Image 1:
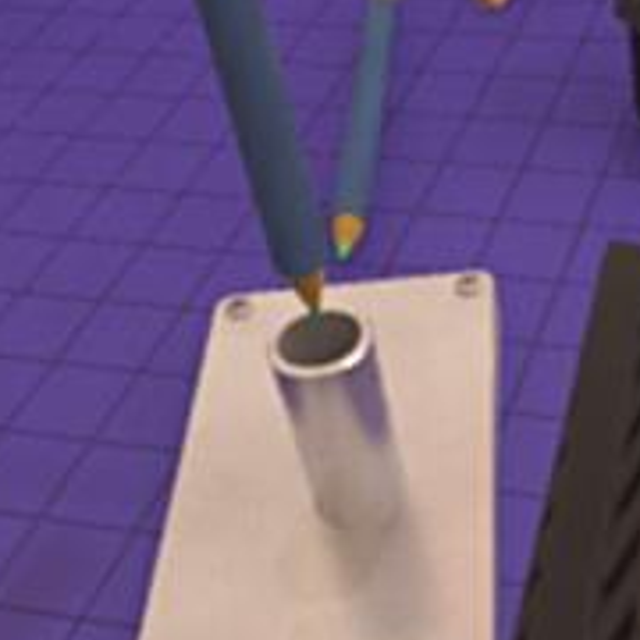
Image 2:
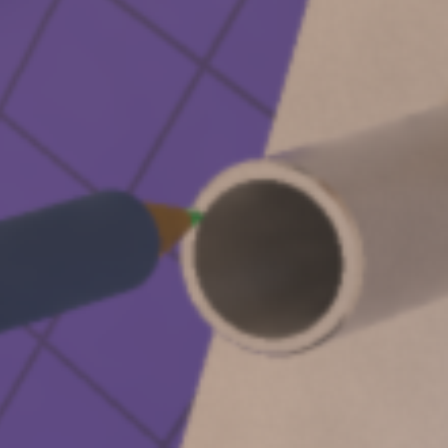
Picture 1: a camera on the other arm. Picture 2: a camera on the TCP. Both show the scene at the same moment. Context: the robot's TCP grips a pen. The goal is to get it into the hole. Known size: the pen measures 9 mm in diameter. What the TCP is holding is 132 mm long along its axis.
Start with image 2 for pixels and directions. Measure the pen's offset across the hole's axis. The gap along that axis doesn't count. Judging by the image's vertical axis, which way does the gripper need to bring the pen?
Down

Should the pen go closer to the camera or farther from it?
Farther

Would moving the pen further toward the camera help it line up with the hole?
No

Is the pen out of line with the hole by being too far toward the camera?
Yes
